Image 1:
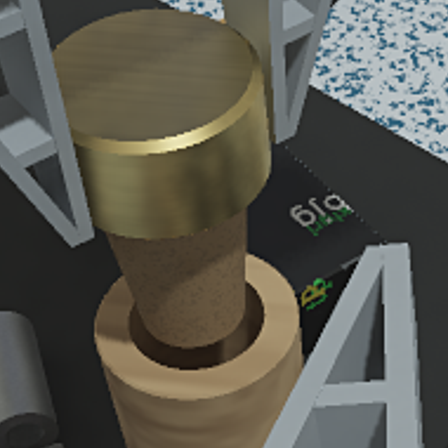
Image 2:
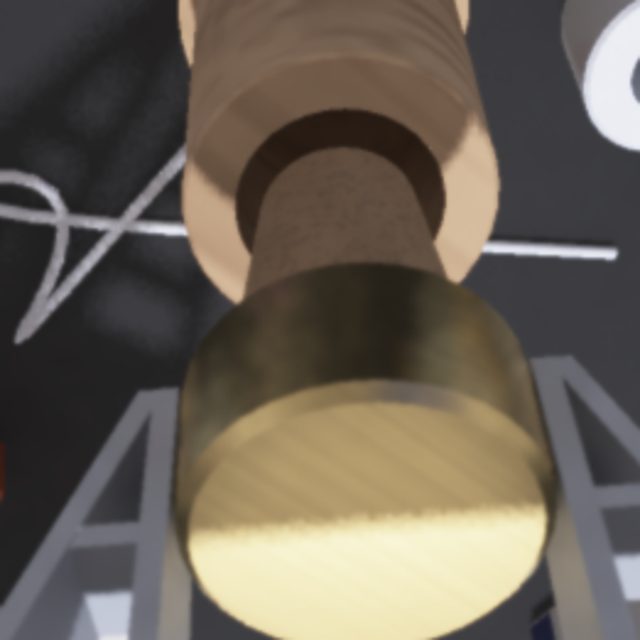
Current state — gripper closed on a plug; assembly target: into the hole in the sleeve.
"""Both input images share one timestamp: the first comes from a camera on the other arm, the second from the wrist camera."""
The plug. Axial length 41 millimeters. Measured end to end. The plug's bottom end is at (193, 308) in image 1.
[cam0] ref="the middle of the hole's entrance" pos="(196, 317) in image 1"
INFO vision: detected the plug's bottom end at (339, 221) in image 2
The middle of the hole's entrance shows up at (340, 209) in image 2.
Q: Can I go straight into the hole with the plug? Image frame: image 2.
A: Yes. It's lined up and straight, so guide it straight in.
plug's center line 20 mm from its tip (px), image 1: (173, 205)
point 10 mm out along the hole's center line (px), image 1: (187, 269)
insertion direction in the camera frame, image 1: [0.01, 0.59, 0.81]
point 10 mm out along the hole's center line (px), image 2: (345, 270)
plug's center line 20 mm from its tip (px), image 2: (350, 354)
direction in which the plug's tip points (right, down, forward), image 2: [-0.02, -0.75, 0.67]
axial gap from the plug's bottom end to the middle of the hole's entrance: 2 mm
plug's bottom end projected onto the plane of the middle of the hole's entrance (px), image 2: (338, 209)
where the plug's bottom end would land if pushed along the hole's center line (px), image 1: (195, 318)
